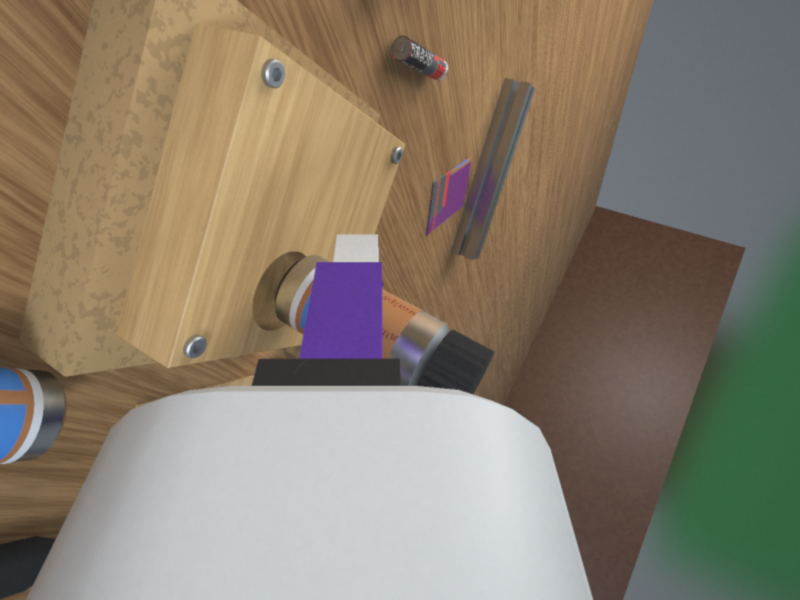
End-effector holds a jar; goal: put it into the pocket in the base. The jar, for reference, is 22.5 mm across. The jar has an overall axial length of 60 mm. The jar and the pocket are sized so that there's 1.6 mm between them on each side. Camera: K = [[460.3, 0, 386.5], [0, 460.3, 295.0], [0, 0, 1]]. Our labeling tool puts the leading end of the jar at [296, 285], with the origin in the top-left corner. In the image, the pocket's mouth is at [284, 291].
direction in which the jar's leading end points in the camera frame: [-0.84, -0.45, 0.31]
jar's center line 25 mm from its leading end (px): [364, 324]
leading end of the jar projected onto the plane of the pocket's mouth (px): [289, 282]
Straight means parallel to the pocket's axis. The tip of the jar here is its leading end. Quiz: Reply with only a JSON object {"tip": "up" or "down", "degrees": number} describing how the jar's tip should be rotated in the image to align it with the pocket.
{"tip": "down", "degrees": 4}
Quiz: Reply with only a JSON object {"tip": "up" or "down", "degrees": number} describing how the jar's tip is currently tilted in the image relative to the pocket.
{"tip": "up", "degrees": 4}
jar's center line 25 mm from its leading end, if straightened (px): [364, 317]
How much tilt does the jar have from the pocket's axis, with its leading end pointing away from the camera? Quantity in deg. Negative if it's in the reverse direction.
-6
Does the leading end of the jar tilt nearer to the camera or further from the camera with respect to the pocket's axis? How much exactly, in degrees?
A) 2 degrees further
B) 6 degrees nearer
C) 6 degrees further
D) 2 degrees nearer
B
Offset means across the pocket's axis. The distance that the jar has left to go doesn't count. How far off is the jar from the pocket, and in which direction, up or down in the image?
3.0 mm up
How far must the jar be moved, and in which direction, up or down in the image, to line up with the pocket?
3.0 mm down
